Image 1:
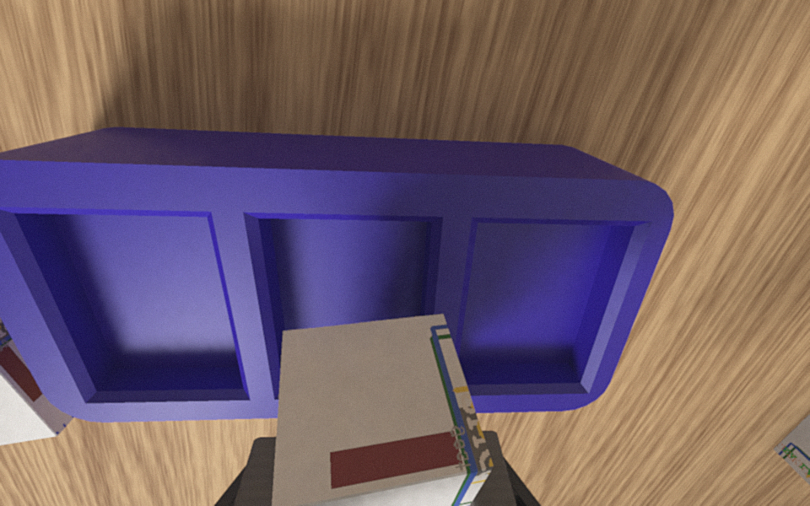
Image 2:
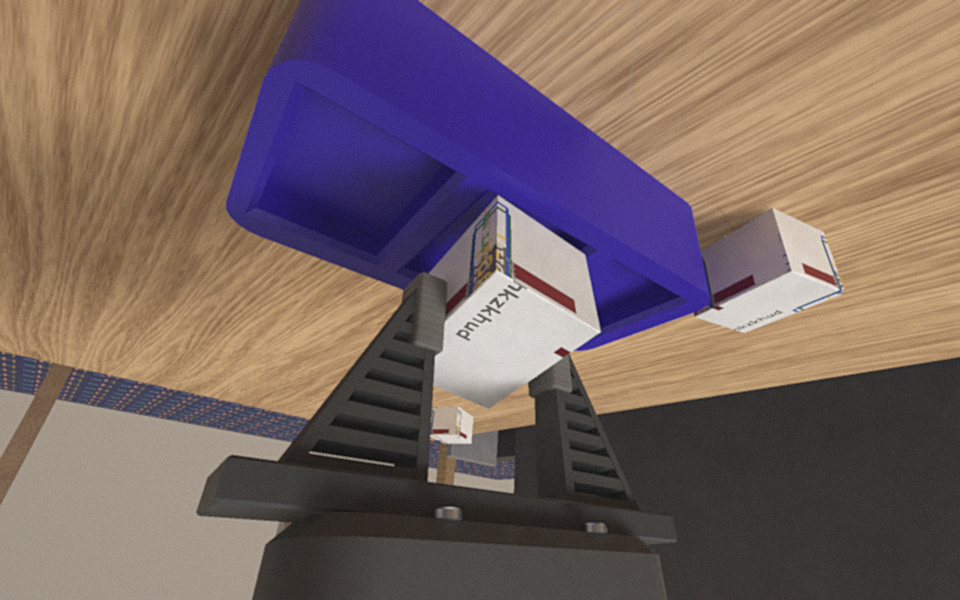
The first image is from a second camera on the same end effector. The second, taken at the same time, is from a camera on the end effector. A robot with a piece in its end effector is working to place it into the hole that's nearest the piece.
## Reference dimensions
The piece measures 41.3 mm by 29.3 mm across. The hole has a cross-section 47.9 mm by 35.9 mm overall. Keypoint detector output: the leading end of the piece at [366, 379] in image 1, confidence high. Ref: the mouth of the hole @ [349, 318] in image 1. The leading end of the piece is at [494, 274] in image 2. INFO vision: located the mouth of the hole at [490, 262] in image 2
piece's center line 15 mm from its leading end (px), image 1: [374, 450]
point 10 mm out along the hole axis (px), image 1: [345, 347]
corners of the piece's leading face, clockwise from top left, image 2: [497, 194], [584, 254], [491, 333], [411, 292]
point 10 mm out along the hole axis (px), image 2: [488, 290]
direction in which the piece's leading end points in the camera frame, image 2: [0.02, -0.71, 0.71]
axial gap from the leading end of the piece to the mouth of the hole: 10.3 mm
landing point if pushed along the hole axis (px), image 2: [496, 244]
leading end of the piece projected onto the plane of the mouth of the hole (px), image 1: [368, 348]

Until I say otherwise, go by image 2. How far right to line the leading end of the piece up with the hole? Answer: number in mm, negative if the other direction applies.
-1.4

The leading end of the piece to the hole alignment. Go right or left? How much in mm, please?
1.4 mm left

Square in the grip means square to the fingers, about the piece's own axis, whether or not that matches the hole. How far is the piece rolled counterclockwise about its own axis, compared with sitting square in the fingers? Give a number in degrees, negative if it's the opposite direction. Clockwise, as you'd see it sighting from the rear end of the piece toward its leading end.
-1

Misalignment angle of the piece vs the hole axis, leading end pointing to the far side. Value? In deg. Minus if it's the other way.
17

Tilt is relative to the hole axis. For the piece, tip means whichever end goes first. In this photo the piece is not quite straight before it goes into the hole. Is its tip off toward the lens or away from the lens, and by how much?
Away from the lens, 17°

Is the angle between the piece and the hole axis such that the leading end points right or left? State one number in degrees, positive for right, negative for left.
-1

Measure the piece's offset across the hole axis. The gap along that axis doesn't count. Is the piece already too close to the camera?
Yes

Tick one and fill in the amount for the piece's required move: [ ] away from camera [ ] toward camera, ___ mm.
Away from camera, 9.8 mm
